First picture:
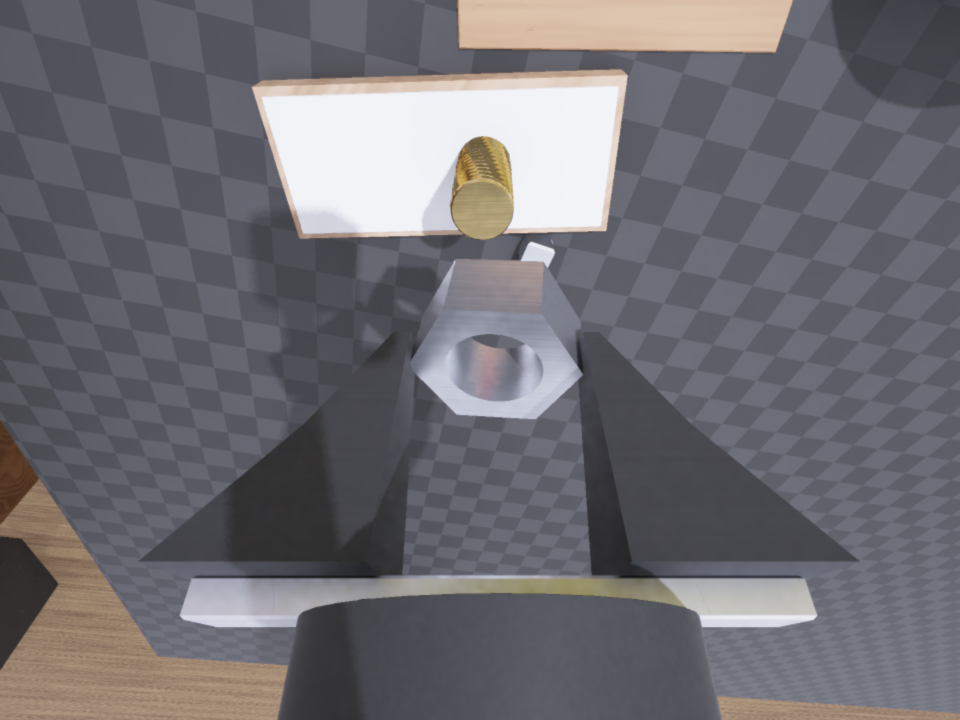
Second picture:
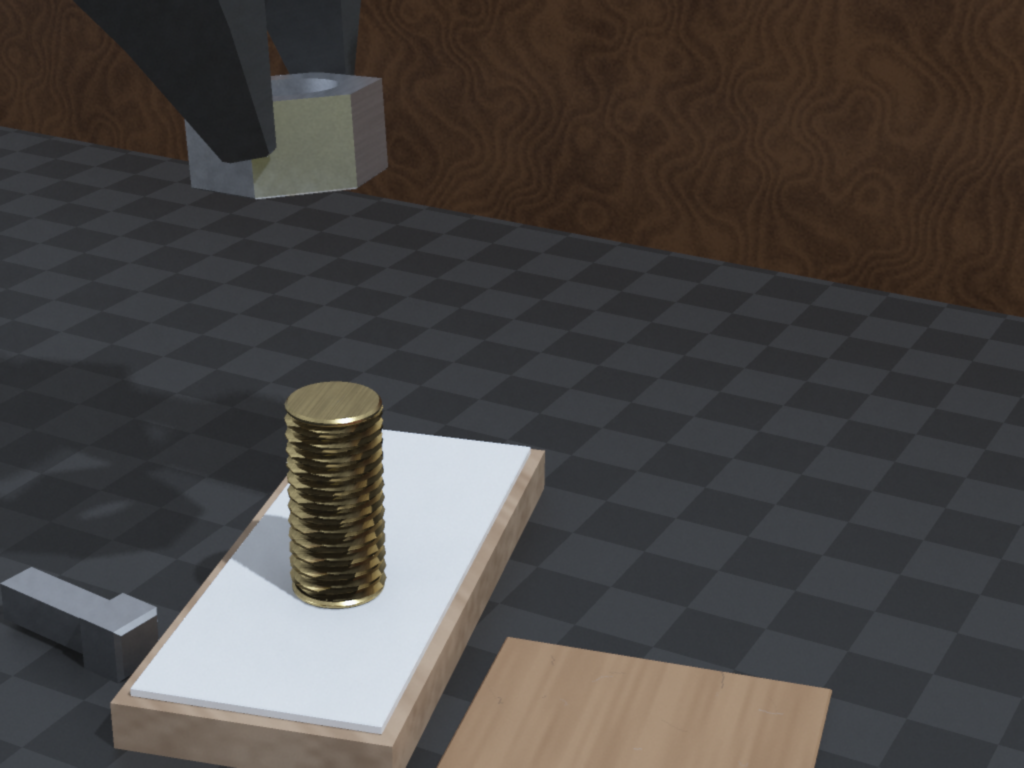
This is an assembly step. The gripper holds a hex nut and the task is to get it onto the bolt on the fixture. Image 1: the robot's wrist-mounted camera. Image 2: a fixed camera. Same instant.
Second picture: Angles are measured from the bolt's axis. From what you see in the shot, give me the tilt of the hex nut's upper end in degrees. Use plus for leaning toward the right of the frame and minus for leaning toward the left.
-3°

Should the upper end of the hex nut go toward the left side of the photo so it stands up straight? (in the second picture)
No

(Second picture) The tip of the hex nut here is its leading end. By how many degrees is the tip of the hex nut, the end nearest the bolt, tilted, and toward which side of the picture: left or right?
3° to the right

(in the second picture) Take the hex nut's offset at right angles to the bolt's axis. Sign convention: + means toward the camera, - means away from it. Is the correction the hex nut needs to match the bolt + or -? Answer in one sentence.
The correction is -.

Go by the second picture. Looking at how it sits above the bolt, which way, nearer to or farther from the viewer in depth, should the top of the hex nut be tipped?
Toward the viewer

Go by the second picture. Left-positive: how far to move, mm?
-7 mm

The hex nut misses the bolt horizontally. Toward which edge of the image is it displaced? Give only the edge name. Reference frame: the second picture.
left
